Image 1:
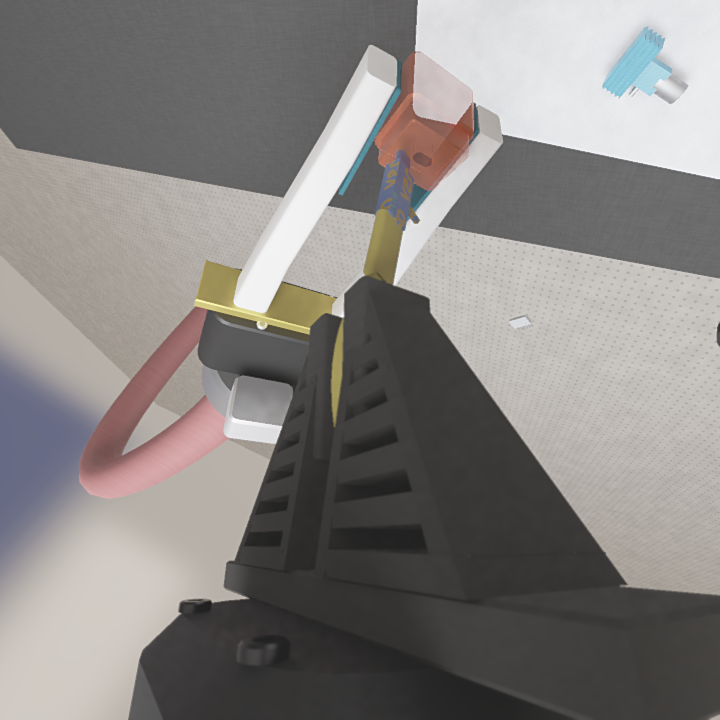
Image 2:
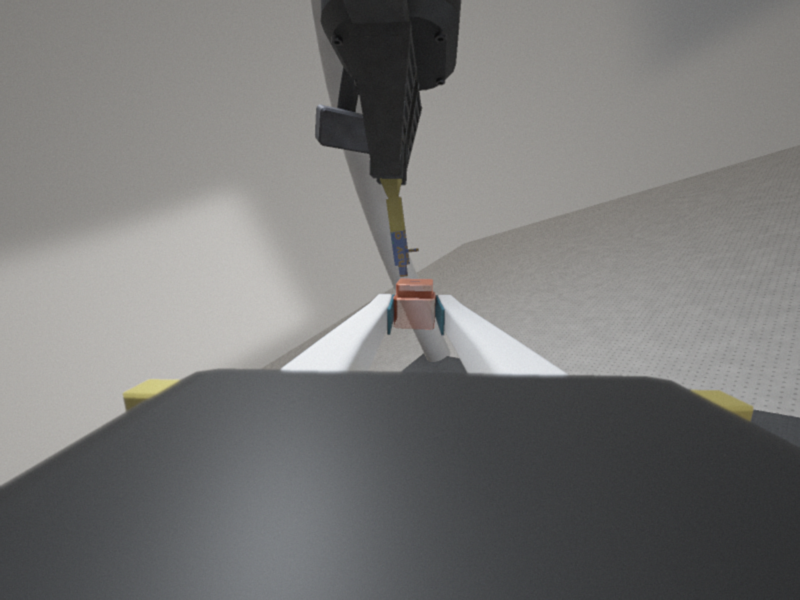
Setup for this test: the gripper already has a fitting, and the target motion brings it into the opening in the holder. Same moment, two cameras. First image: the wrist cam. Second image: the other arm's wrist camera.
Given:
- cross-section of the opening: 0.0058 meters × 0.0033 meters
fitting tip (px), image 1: (403, 155)
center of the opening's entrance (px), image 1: (422, 159)
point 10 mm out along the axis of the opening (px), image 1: (421, 188)
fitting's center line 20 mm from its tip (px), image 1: (392, 211)
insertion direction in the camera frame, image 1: [0.08, -0.92, 0.37]
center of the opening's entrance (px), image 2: (415, 281)
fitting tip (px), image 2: (403, 276)
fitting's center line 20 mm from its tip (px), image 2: (398, 239)
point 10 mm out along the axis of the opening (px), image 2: (415, 262)
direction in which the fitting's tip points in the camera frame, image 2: [0.13, 0.97, 0.21]
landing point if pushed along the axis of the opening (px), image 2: (403, 281)
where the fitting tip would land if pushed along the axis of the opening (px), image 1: (404, 148)
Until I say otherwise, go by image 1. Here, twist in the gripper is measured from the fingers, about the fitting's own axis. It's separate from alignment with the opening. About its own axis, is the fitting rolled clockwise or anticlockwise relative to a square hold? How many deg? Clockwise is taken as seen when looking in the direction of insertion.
23.8° clockwise
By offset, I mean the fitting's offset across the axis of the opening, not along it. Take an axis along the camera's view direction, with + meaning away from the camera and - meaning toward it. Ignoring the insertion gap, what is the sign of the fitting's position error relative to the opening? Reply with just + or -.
-
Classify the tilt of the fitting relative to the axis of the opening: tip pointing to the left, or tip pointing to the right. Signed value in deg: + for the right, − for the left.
+5.4
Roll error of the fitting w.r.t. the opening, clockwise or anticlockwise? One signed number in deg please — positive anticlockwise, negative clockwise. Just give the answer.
-23.3
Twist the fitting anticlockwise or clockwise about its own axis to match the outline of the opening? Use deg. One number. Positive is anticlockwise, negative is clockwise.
+23.3
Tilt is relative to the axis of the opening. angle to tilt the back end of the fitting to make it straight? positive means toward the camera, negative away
-5.5°
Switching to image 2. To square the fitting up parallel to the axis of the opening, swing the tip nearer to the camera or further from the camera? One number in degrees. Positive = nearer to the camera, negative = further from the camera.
-2.2
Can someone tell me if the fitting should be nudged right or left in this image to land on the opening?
It should be nudged right.
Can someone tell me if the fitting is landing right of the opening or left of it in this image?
It's landing left of it.
